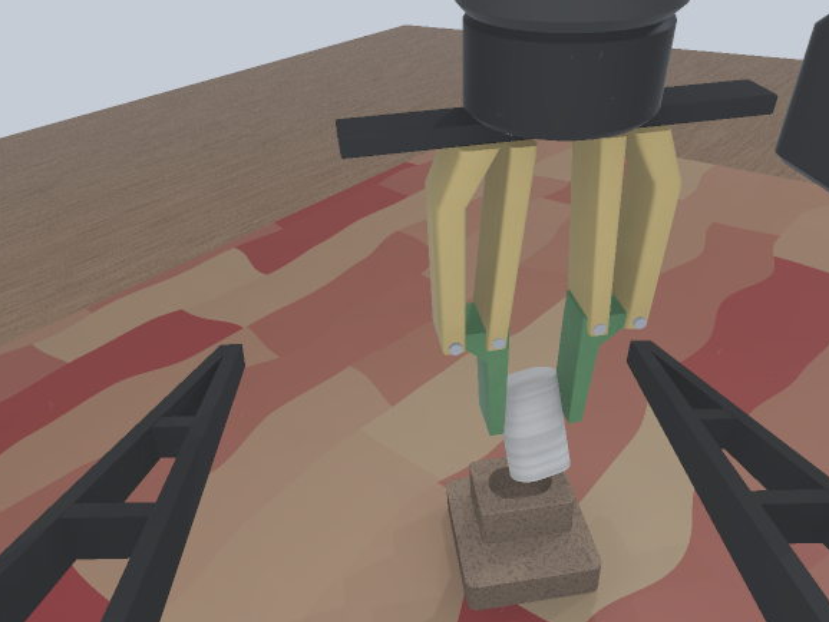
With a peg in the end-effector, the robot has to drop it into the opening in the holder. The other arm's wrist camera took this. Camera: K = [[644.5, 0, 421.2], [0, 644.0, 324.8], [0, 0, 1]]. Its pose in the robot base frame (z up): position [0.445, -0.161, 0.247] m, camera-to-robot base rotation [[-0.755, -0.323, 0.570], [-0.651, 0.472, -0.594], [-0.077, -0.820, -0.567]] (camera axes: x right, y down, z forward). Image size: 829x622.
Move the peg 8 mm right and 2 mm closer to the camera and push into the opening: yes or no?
No. That move goes the wrong way. Tilt the peg's tail end 10 degrees right and 19 degrees closer to the camera, pivoting on its tip. Turn it 13 degrees clockwise, as seen from its tail end. Move the peg 8 mm left and 2 mm closer to the camera. Then guide it straight in.
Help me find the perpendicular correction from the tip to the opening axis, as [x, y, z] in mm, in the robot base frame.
[6.0, 6.1, 0.0]
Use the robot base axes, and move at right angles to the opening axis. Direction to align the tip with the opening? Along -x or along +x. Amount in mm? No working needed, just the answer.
+x, 6 mm
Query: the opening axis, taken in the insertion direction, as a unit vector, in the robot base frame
[0.00, 0.00, -1.00]
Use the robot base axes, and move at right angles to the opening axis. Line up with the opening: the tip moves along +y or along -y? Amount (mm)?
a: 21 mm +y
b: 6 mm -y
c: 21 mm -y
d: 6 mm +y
d
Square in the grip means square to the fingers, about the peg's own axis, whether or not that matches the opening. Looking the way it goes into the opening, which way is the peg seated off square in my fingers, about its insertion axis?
Counterclockwise
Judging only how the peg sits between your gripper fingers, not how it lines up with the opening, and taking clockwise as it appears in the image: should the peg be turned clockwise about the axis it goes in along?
Yes
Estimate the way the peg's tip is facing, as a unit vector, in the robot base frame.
[-0.31, 0.18, -0.93]
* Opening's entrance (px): [519, 480]
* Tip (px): [540, 468]
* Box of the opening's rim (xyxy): [488, 463, 551, 498]
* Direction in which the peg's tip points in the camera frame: [0.19, 0.95, 0.25]
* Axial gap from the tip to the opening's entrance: 6 mm
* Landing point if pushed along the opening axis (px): [539, 478]
